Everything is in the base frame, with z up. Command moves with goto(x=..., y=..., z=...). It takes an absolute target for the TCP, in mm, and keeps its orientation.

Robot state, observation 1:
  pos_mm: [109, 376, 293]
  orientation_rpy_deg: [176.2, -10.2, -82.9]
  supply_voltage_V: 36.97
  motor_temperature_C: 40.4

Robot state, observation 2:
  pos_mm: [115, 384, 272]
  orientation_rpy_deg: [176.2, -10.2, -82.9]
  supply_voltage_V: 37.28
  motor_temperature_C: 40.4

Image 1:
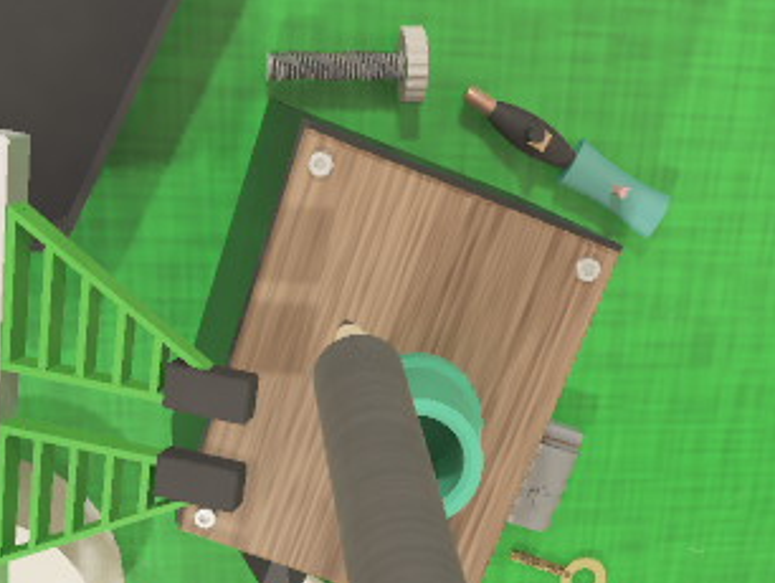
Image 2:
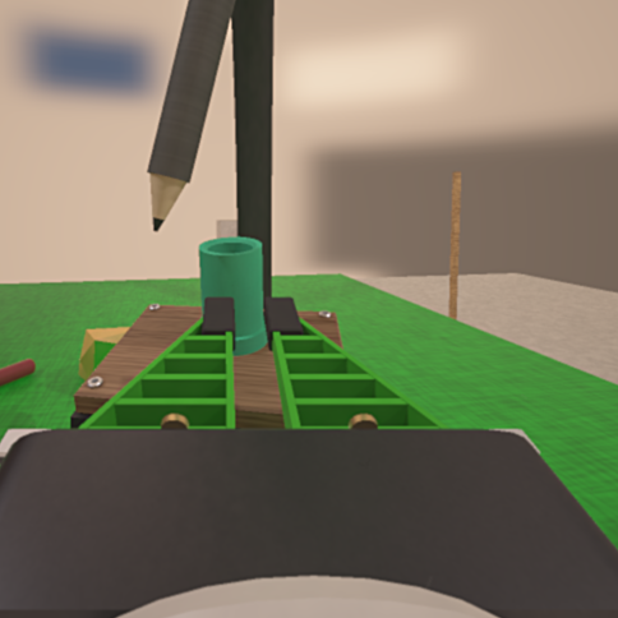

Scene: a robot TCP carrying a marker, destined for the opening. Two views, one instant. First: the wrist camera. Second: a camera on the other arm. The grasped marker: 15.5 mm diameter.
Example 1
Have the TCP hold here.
goto(x=115, y=384, z=272)
